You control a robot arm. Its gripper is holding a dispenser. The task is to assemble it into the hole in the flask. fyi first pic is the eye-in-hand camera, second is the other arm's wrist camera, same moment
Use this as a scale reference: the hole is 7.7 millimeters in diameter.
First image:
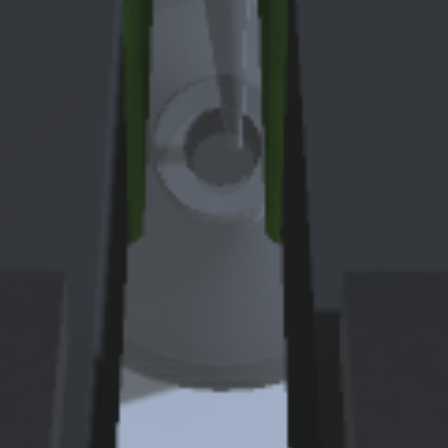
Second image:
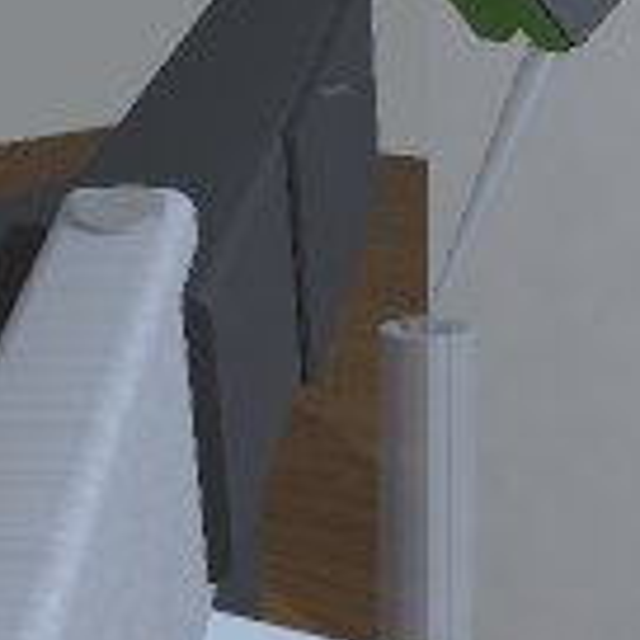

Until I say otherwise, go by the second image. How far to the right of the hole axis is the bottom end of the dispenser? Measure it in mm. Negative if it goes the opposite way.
1
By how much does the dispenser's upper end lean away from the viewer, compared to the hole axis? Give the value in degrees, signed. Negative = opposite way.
19
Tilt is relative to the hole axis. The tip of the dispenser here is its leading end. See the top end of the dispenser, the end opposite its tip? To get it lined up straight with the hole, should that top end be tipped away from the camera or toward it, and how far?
Toward the camera, 19 degrees.
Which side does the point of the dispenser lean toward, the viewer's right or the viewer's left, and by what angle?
The viewer's left, 24°
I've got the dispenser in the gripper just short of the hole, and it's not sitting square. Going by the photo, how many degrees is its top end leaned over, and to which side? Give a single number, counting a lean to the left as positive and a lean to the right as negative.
-24°
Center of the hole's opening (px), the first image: (222, 146)
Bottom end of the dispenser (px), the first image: (235, 145)
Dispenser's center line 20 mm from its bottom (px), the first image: (227, 24)
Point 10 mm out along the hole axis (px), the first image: (222, 142)
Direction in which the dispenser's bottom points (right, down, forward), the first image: [0.10, 0.69, 0.72]
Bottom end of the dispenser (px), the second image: (430, 318)
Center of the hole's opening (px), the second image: (425, 327)
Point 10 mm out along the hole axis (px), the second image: (425, 261)
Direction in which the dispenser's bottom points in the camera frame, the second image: [-0.36, 0.89, -0.28]
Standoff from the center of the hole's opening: 2 mm
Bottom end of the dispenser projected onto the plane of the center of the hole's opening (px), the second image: (430, 328)
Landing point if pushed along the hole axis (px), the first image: (235, 145)
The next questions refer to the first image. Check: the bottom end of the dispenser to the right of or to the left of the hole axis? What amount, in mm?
Right, 1 mm
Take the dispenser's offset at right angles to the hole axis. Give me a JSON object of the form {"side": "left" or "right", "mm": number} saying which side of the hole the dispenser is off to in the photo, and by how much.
{"side": "right", "mm": 1}
